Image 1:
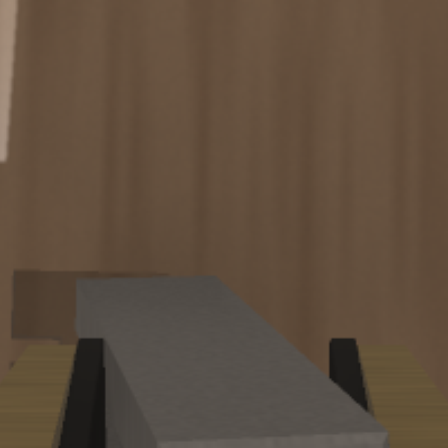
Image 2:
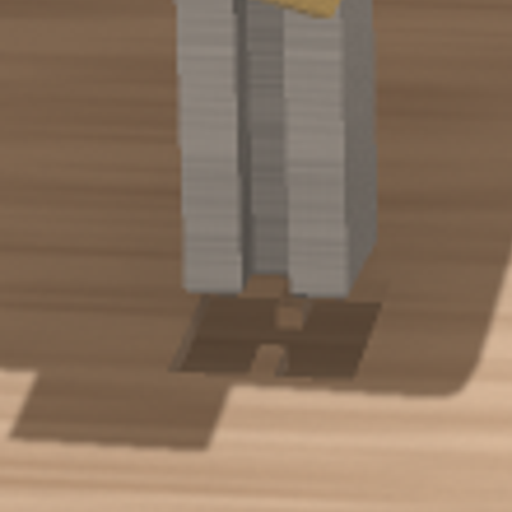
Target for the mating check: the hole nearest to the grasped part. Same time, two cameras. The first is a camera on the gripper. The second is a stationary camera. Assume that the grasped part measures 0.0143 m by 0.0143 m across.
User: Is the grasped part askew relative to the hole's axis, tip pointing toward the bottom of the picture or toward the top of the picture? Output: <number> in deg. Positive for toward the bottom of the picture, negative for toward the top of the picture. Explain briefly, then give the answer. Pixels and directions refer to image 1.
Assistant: Tip at (145, 348)
30 mm back along its center line: (190, 421)
If it were straight, that would be at (127, 420)
The difference has a component of 2.8 px toward the bottom of the picture
At about 12.59 px/mm, that's 2.8 / 12.59 = 0.2 mm
Its back end leans asin(0.2 / 30) = 0° that way
=> 0
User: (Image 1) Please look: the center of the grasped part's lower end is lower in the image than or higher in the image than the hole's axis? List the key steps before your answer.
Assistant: Tip at (145, 348), hole at (89, 351)
Gap along the axis ≈ 2.3 mm
Pushed straight in, it lands at (146, 343)
Its miss has a component of 8.2 px toward the top of the picture
Scale that way ≈ 9.9 px/mm
Offset = 8.2 / 9.9 = 0.8 mm
=> higher
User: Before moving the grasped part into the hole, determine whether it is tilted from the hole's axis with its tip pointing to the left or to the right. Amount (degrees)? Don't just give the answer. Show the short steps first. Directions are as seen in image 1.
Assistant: Tip at (145, 348)
30 mm back along its center line: (190, 421)
If it were straight, that would be at (127, 420)
The difference has a component of 62.7 px to the right
At about 12.23 px/mm, that's 62.7 / 12.23 = 5.1 mm
Its back end leans asin(5.1 / 30) = 10° that way, so its tip points to the left
=> 10° left
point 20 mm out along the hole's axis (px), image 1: (70, 396)
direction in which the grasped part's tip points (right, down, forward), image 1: [-0.17, 0.09, 0.98]
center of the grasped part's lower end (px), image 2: (283, 269)
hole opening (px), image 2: (280, 326)
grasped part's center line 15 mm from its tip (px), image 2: (278, 110)
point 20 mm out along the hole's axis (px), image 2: (265, 128)
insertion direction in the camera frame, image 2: [-0.01, 0.89, 0.45]
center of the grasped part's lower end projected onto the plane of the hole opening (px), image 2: (284, 291)
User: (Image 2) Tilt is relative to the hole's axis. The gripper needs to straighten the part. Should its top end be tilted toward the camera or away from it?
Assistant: toward
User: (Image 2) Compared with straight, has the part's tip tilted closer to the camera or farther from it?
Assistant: Closer to the camera.
